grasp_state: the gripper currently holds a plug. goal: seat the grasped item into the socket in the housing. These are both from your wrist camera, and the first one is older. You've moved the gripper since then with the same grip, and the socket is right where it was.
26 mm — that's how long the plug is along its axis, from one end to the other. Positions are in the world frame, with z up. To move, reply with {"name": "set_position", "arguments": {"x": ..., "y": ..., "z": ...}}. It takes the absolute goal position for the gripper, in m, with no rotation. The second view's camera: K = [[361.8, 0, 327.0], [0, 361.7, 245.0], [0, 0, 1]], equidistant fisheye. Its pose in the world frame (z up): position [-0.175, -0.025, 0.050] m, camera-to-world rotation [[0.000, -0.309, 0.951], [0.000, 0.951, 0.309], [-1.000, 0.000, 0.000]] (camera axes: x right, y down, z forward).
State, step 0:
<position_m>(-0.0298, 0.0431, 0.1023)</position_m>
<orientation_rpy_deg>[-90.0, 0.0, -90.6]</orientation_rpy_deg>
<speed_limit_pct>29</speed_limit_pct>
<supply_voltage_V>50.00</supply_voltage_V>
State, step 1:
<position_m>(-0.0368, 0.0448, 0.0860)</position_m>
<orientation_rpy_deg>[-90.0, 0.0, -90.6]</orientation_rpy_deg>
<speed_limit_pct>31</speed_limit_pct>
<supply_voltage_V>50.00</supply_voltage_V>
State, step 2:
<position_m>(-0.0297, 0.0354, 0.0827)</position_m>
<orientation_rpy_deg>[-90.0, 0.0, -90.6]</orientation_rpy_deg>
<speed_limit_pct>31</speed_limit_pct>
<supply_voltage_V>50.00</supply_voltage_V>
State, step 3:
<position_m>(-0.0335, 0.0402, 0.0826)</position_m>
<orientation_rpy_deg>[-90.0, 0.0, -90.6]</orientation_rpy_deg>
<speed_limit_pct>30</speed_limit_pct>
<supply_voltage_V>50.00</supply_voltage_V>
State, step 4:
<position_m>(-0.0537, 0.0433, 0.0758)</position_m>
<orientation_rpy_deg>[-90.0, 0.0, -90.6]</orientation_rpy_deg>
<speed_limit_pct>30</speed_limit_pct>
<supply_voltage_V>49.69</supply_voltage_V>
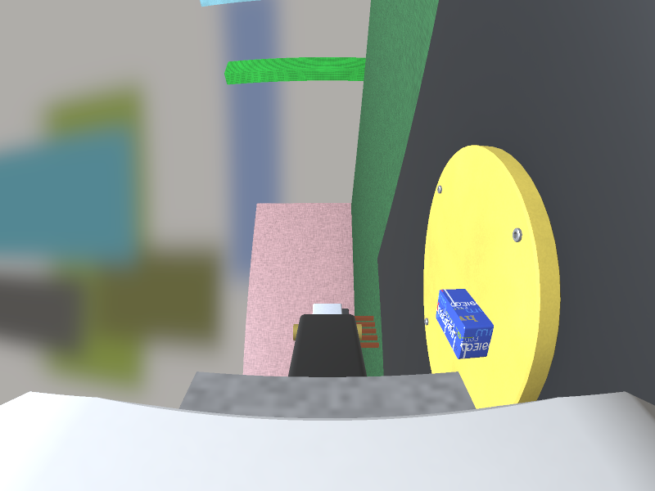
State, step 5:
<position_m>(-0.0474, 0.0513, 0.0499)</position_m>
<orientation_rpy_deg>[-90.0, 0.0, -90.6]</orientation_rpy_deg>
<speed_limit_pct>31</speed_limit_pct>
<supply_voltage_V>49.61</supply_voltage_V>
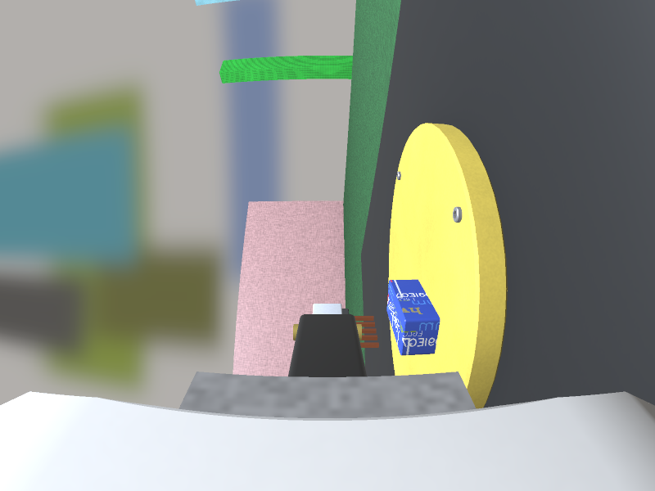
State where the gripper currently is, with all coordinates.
(-0.0474, 0.0513, 0.0499)
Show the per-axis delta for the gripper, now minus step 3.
(-0.0139, 0.0111, -0.0327)
